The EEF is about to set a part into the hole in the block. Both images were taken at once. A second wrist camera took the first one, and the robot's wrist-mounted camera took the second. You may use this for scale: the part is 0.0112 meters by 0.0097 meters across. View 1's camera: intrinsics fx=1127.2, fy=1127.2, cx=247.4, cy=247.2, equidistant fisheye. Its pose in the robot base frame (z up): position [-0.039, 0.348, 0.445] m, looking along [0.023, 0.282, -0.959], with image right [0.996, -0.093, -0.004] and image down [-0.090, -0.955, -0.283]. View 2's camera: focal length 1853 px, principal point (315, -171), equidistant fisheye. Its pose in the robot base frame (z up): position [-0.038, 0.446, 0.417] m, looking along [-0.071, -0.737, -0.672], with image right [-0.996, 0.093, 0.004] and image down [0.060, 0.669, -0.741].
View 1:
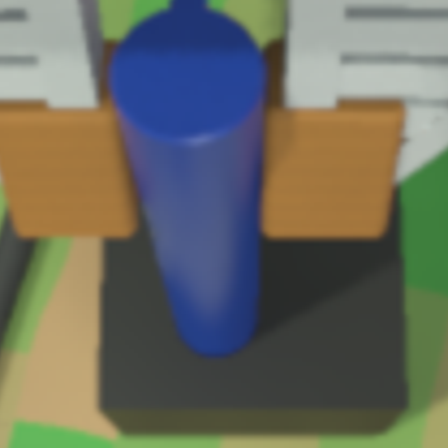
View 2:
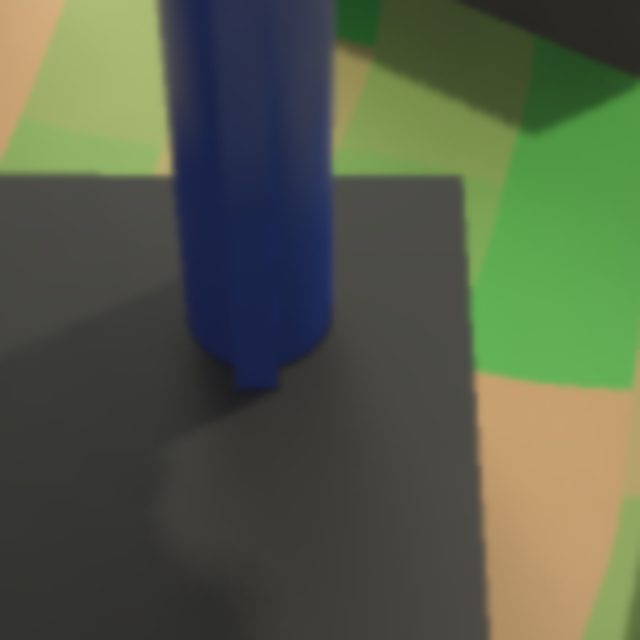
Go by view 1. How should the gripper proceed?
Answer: It's lined up and straight, so push it straight in.

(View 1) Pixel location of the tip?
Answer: (216, 316)

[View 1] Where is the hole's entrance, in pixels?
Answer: (216, 317)

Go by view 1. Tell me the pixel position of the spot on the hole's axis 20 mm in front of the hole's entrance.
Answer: (210, 274)

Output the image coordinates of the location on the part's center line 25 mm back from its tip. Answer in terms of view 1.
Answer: (209, 260)

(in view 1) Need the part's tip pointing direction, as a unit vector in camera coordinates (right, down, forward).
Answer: [0.00, 0.28, 0.96]

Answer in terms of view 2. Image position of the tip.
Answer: (258, 308)

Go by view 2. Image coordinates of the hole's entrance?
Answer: (259, 308)

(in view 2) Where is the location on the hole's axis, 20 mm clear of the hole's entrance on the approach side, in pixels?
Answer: (252, 122)

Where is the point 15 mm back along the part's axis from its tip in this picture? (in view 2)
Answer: (252, 172)

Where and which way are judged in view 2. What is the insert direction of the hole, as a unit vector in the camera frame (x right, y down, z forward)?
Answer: [0.00, 0.74, 0.67]

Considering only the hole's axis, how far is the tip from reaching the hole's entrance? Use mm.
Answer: 0.2 mm

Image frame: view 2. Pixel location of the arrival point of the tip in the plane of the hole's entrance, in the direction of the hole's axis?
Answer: (258, 309)

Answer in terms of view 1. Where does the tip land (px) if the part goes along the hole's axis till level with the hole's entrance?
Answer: (216, 316)
